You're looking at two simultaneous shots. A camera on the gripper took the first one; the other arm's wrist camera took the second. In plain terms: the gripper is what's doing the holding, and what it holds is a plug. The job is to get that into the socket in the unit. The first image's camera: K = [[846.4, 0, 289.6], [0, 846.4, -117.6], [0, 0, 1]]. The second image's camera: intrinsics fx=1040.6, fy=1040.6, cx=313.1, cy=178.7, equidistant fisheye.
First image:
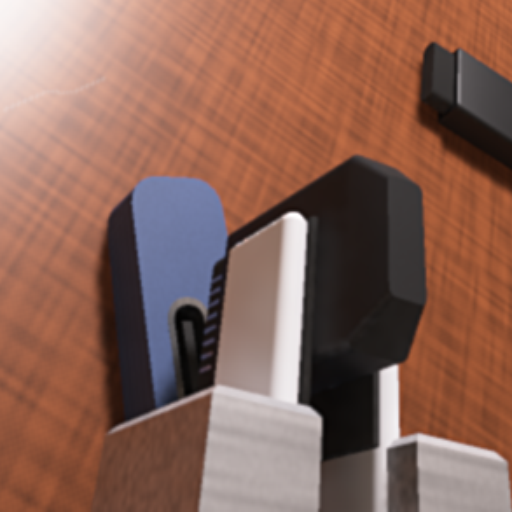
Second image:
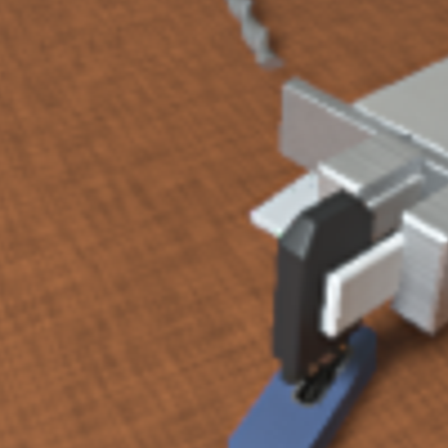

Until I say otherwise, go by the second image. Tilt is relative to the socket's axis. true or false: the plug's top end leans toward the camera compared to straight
false
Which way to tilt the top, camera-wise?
Toward the camera.
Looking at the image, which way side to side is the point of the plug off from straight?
Left
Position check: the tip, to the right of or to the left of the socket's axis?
Left
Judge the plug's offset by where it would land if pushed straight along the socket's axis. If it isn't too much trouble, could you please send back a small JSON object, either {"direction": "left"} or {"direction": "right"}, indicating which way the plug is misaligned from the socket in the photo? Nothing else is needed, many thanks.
{"direction": "left"}
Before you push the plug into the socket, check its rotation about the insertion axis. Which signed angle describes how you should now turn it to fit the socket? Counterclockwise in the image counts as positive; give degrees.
+16°
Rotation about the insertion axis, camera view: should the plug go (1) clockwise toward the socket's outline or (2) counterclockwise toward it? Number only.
2
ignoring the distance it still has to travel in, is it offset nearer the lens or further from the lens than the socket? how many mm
nearer the lens, 3.6 mm
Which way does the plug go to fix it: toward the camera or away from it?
Away from the camera, 3.6 mm.
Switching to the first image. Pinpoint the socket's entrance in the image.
(197, 376)
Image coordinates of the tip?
(219, 330)
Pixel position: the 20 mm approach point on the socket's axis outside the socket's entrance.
(264, 330)
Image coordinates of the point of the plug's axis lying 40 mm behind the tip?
(366, 257)
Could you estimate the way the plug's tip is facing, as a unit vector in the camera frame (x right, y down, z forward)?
[-0.53, 0.57, 0.63]
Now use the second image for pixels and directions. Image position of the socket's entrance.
(323, 372)
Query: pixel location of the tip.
(314, 362)
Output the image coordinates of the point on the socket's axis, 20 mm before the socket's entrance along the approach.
(320, 319)
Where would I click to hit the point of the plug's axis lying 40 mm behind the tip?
(326, 236)
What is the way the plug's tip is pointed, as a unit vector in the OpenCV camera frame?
[-0.07, 0.82, 0.56]
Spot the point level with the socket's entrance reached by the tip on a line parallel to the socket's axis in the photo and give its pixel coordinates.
(315, 383)
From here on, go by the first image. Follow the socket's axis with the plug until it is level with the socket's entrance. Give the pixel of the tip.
(194, 348)
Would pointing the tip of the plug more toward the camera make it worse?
No
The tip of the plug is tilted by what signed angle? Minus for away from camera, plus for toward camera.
-6°
